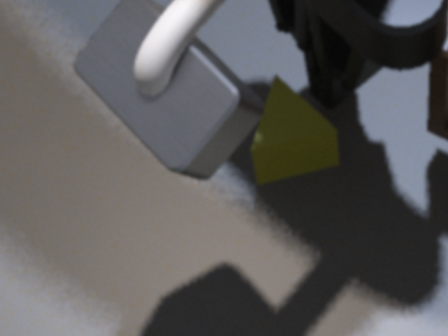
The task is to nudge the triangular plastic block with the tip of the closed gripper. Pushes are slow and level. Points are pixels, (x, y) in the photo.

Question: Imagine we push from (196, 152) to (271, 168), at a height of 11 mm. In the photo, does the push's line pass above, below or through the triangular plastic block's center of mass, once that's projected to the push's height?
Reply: Below it

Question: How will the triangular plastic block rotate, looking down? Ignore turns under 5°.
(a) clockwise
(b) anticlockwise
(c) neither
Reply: b
